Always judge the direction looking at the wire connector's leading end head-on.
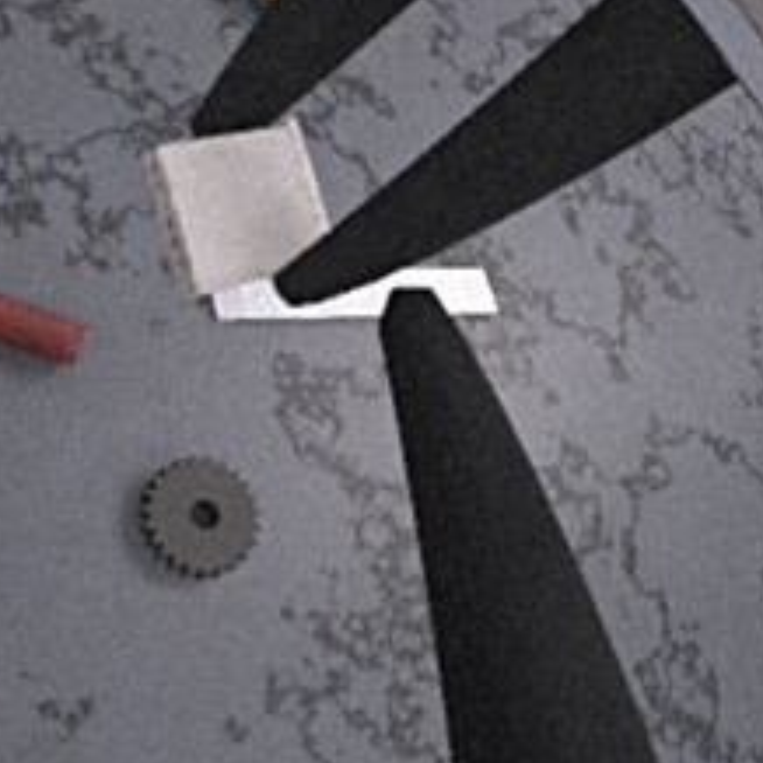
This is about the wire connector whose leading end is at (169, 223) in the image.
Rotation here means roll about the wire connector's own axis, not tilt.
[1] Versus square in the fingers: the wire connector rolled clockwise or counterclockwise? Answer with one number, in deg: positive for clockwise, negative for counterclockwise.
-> 18
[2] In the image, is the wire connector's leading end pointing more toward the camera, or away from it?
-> toward
